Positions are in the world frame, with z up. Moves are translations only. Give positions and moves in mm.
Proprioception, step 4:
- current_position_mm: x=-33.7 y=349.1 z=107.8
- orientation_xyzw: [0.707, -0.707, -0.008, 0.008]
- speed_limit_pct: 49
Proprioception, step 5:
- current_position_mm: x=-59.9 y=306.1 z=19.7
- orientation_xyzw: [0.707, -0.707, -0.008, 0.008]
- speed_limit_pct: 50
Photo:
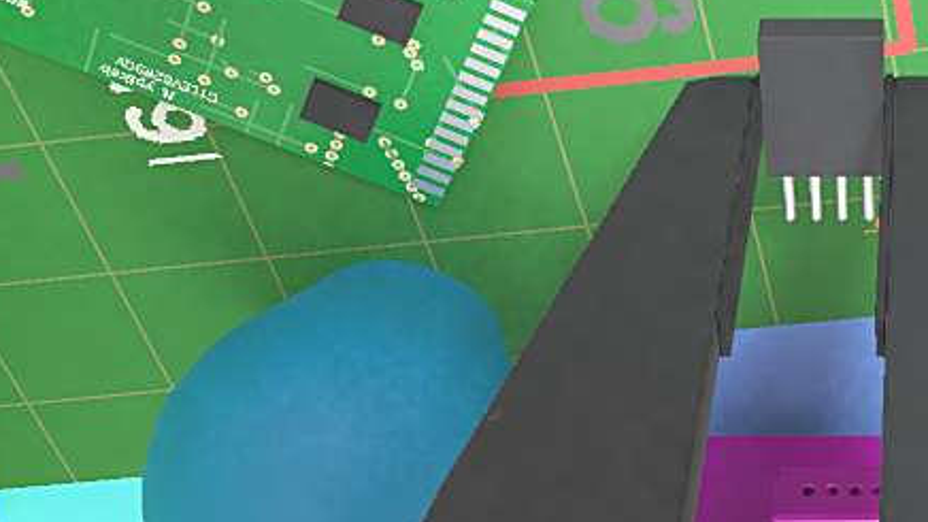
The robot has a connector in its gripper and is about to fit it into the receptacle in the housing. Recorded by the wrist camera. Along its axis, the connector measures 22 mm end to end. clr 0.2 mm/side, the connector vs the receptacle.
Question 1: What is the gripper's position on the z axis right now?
19.7

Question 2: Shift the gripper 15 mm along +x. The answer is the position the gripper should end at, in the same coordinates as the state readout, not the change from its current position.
x=-44.9 y=306.1 z=19.7
